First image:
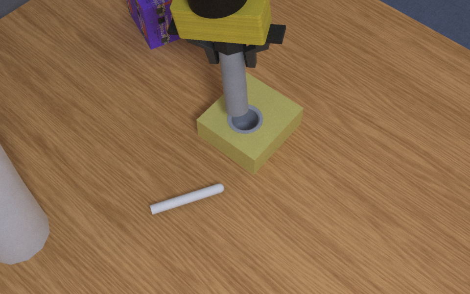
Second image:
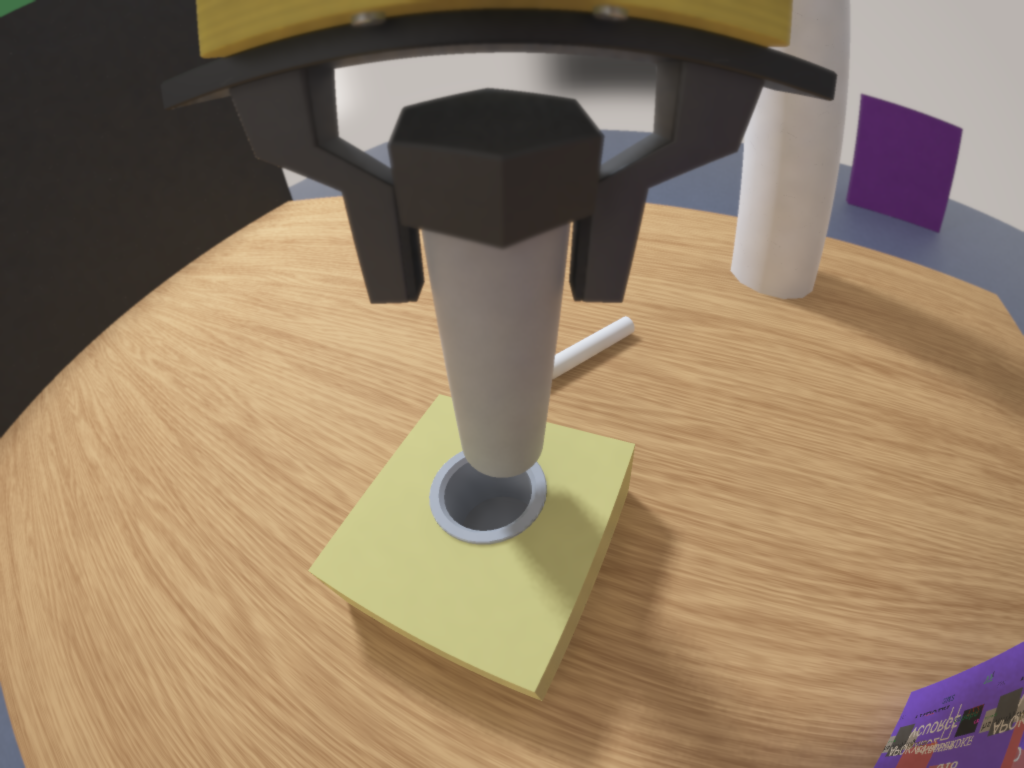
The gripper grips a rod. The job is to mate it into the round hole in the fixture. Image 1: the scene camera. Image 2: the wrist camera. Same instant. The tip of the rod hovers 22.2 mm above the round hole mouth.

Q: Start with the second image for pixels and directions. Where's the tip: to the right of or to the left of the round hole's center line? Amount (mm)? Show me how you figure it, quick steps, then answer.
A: Tip at [502, 440], round hole at [486, 489]
Gap along the axis ≈ 22.2 mm
Pushed straight in, it lands at [511, 477]
Its miss has a component of 26.7 px to the right
Scale that way ≈ 2.69 px/mm
Offset = 26.7 / 2.69 = 9.9 mm
So: 9.9 mm right
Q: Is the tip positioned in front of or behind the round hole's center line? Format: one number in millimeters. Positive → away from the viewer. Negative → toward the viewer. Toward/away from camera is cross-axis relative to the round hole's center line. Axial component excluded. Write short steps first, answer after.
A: The second image: tip at [502, 440], round hole at [486, 489]
The first image: tip at [237, 109], round hole at [245, 118]
Let g be the gap along the axis, d the offset away from the second image's camera, and s the offset to the right in the second image
s ≈ 9.9 mm
In the second image it looks 14.1 mm out along the axis: 0.57 g + 0.82 d - 0.04 s = 14.1
In the first image it looks 10.8 mm out along the axis: 0.58 g - 0.81 d - 0.02 s = 10.8
Solving: g = 22.1 mm, d = 2.3 mm
So: +2.3
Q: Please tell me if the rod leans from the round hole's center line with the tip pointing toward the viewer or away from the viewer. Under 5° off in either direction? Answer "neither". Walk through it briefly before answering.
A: Tip at [502, 440]
50 mm back along its center line: [499, 339]
If it were straight, that would be at [474, 315]
The difference has a component of 25.0 px toward the viewer
At about 2.28 px/mm, that's 25.0 / 2.28 = 11.0 mm
Its tail end leans asin(11.0 / 50) = 13° that way, so its tip points away from the viewer
So: away
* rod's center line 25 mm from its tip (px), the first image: [235, 92]
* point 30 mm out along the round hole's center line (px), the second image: [470, 437]
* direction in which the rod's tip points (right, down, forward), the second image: [0.00, 0.59, 0.81]
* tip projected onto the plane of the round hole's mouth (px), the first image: [237, 119]
